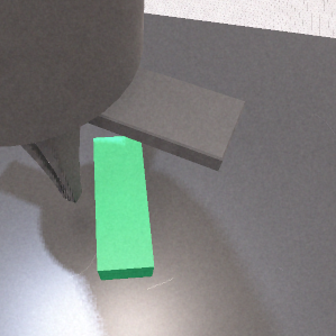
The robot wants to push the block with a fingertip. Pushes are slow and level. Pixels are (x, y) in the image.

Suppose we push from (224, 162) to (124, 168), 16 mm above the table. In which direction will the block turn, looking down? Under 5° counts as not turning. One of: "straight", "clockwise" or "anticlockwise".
anticlockwise

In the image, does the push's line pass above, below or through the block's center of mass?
Above it

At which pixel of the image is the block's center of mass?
(121, 204)

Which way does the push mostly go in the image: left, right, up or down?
left
